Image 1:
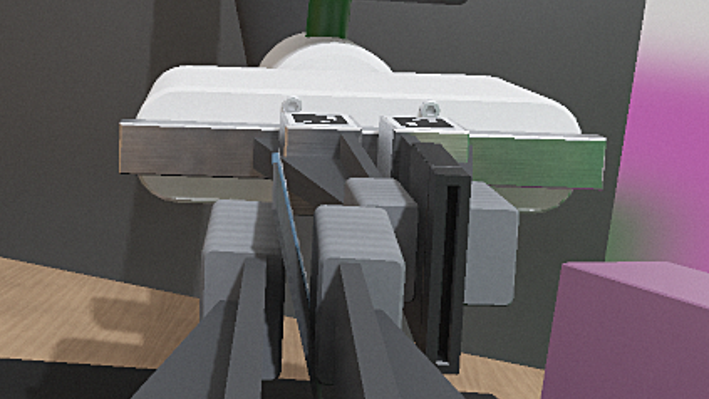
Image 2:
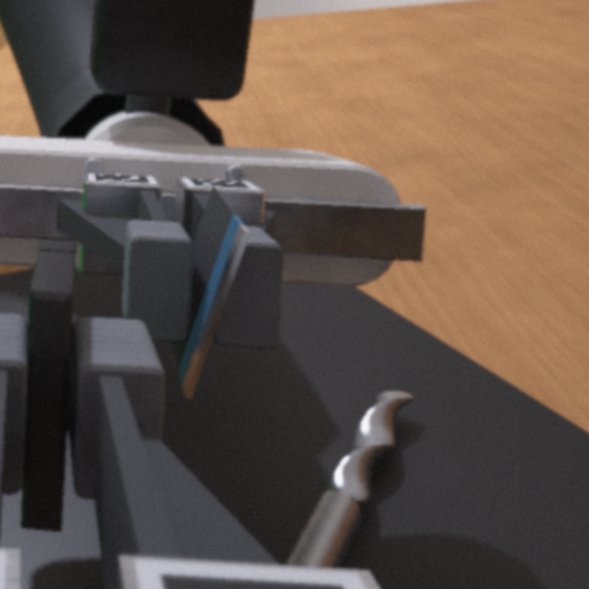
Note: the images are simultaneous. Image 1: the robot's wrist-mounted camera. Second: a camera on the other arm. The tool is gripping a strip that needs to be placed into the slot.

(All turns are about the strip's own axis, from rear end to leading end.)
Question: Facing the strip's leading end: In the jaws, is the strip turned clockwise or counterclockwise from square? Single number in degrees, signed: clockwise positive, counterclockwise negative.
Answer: 14
